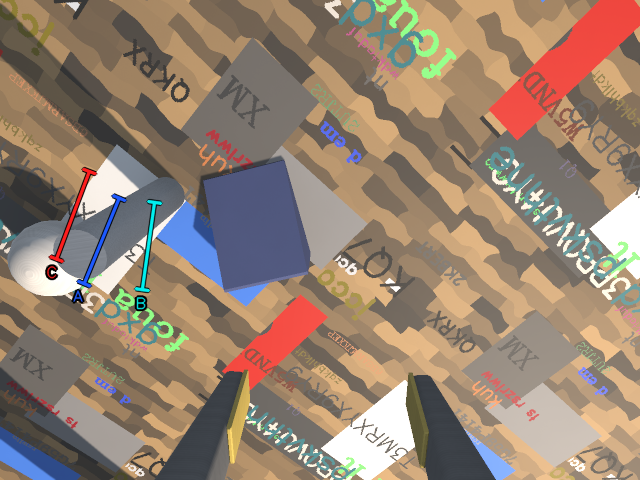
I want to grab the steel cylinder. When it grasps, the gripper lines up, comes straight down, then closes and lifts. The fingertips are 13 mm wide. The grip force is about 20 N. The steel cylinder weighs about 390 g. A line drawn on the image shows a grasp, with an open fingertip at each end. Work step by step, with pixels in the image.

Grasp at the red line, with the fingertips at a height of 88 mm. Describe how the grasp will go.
Open fingertips: (56, 259) and (89, 171)
Way in: clear.
The fingers overlap it by 22 mm from their tips.
They only catch its edge, so the first finger pushes it aside.
Answer: A finger catches its edge, and pushes it aside.
